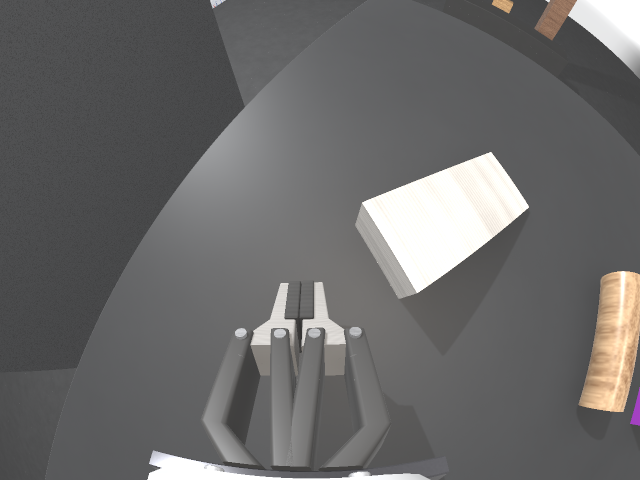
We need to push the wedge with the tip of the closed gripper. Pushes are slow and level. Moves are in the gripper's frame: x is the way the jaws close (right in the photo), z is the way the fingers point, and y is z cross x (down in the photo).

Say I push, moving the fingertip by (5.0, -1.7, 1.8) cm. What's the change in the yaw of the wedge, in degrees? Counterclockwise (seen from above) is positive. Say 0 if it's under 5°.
0

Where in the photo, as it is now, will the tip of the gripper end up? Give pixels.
(398, 246)

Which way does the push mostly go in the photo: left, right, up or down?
right
